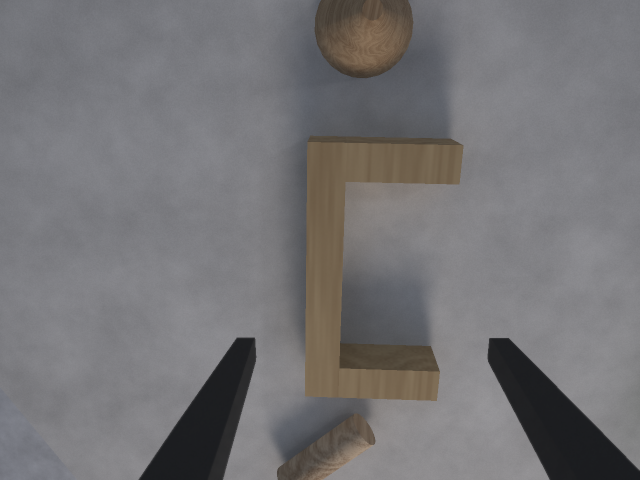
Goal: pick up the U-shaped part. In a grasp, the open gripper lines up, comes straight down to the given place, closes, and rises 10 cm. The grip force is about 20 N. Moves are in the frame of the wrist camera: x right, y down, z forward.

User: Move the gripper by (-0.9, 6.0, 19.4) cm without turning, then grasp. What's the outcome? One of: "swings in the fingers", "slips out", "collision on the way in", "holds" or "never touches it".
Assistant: collision on the way in

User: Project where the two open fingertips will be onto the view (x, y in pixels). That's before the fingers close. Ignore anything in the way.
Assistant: (279, 373) and (380, 374)

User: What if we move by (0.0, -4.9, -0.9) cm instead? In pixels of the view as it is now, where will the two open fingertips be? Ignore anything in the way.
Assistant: (251, 182) and (499, 179)

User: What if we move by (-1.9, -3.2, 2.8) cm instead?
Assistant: (212, 243) and (408, 242)

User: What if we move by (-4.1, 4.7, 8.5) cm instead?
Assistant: (192, 407) and (340, 408)

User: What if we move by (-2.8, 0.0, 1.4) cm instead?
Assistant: (177, 338) and (388, 338)

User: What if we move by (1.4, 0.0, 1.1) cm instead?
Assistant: (303, 340) and (520, 340)

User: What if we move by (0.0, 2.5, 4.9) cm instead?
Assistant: (271, 383) and (446, 384)

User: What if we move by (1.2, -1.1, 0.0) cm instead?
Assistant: (295, 311) and (528, 311)
